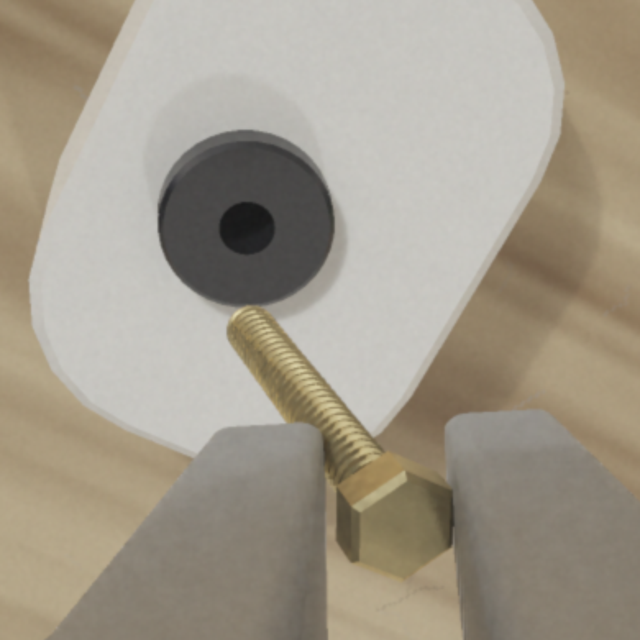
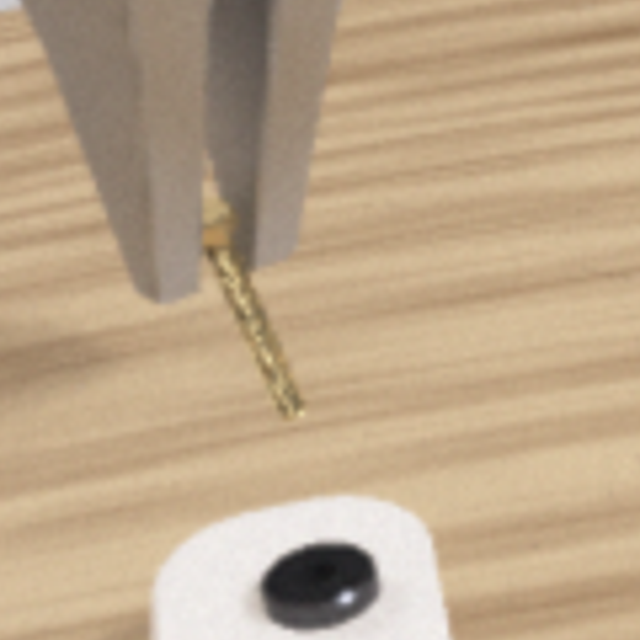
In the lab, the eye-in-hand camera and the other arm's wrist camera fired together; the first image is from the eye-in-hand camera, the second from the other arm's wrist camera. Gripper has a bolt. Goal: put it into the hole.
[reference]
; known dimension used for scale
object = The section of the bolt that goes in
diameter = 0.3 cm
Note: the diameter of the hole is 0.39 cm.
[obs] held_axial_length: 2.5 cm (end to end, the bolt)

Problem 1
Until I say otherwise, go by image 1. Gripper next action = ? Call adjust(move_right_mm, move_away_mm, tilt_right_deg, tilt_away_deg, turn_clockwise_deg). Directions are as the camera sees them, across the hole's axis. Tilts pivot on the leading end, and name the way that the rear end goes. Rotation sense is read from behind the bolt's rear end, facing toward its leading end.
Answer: adjust(0.5, 1.1, -13, 2, 0)
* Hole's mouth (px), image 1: x=247, y=228
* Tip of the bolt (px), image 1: x=249, y=328
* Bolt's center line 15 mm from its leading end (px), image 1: x=329, y=432
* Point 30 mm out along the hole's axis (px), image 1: x=270, y=430
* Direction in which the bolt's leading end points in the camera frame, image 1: [-0.33, -0.37, 0.87]
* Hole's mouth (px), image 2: x=317, y=572
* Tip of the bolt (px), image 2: x=293, y=411
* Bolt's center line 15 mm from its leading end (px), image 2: x=241, y=297
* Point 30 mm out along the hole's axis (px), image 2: x=263, y=318
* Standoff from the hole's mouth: 19.6 mm
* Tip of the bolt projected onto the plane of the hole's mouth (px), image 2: x=327, y=574
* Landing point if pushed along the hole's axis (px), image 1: x=238, y=213

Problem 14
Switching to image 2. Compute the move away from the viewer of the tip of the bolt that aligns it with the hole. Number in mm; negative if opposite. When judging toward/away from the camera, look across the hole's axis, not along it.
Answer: 0.8

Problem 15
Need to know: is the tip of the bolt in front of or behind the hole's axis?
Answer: In front

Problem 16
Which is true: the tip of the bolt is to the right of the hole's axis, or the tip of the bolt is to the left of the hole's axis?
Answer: Right

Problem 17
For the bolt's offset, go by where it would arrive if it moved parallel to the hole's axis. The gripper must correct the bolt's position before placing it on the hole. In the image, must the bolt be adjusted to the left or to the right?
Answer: To the left
